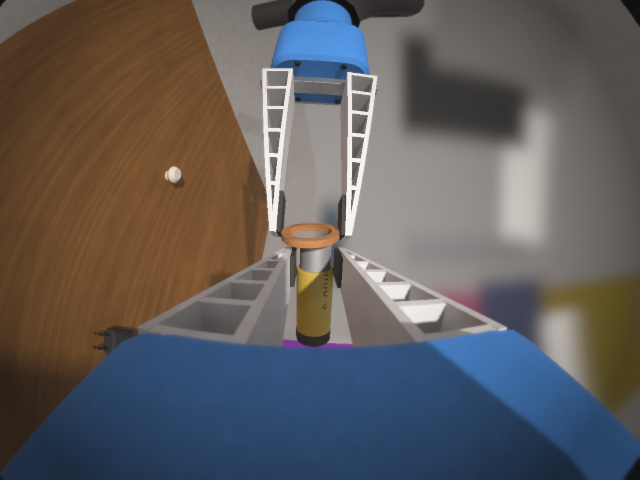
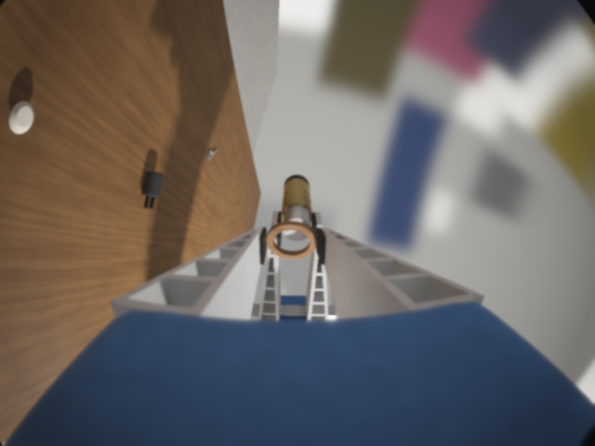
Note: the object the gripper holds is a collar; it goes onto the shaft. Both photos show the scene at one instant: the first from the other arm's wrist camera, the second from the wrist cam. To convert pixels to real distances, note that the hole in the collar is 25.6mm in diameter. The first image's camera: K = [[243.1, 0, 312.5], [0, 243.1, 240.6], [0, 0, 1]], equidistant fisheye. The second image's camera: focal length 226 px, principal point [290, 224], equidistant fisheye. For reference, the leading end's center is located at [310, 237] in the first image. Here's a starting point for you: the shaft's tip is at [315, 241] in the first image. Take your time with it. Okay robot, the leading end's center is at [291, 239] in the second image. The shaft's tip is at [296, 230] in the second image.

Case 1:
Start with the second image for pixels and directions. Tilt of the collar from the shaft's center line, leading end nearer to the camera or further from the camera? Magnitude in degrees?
nearer, 7.7°

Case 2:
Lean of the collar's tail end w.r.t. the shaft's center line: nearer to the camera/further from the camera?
further

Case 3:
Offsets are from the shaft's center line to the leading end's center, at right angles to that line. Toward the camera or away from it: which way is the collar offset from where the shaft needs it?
Away

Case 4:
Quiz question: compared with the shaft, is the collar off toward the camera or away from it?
Away from it
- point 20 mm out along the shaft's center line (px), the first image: [316, 209]
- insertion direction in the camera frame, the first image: [-0.02, 0.97, 0.22]
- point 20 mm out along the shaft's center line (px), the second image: [296, 249]
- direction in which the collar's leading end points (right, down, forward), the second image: [0.06, -0.67, 0.74]
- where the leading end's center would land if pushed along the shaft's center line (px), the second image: [291, 236]
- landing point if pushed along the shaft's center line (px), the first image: [310, 243]
